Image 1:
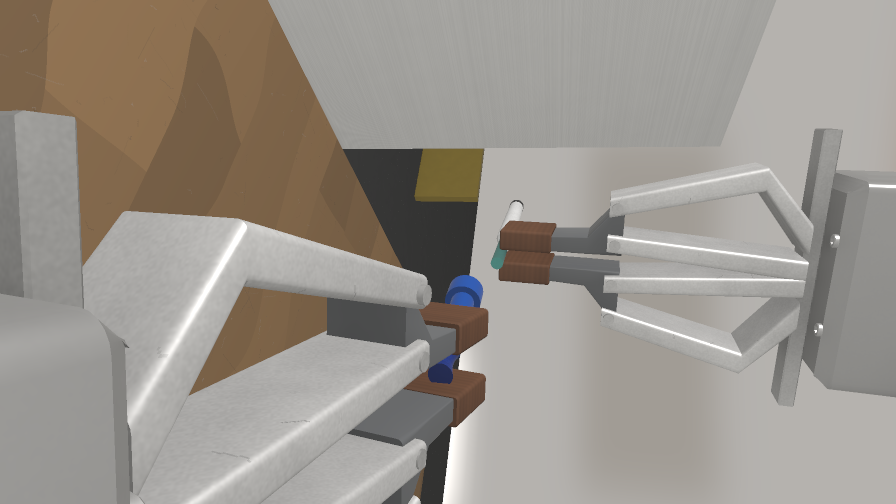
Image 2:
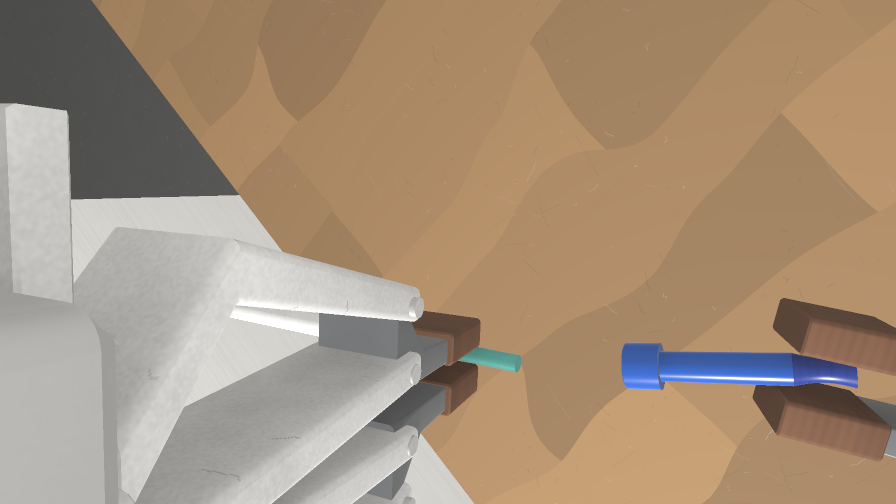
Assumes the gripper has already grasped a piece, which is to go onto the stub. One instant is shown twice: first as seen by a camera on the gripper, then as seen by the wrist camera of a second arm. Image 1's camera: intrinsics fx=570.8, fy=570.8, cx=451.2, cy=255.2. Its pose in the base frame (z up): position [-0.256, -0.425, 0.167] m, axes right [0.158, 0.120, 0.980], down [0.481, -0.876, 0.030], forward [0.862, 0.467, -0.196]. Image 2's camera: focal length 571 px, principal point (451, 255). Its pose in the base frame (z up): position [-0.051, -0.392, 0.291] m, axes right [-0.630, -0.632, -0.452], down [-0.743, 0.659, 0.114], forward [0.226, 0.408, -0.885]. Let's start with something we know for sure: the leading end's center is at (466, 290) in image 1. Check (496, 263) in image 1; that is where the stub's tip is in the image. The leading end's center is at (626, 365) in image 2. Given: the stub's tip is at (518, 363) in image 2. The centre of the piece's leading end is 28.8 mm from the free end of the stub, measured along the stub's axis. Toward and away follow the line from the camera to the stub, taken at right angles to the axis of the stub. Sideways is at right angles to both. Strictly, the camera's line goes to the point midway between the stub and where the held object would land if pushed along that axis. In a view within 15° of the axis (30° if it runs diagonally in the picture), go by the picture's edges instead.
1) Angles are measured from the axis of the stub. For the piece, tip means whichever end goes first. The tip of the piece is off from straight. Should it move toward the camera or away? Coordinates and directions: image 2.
toward

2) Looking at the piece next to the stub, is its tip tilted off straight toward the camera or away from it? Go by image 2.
Its tip is tilted off away from the camera.

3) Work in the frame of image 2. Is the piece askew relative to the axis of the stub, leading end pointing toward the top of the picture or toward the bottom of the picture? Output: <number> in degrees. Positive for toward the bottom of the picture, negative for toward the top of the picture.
+9

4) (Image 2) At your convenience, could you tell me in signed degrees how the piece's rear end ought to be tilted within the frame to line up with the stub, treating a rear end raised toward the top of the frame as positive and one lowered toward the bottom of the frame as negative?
-9°

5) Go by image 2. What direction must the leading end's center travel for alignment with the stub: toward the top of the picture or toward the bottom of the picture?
down

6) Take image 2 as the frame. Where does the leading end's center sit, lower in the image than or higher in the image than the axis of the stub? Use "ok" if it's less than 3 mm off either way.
higher

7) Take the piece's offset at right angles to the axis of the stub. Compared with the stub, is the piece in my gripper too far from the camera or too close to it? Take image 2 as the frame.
It's too far from the camera.

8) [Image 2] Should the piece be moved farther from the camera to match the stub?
No
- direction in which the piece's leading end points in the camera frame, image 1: [0.16, -0.40, 0.90]
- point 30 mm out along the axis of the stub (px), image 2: (623, 384)
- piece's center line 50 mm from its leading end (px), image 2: (842, 370)
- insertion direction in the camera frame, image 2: [-0.88, -0.10, 0.47]
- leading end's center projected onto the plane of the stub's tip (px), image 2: (529, 347)
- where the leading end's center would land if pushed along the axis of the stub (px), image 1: (476, 269)

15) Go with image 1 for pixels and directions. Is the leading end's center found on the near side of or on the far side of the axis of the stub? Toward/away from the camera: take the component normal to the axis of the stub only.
far side

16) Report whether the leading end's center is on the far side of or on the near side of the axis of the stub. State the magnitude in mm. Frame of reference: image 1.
far side, 5.6 mm

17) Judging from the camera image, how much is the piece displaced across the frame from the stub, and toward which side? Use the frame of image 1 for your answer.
7.0 mm toward the left

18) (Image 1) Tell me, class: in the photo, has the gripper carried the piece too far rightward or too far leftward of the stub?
It has carried it too far leftward.
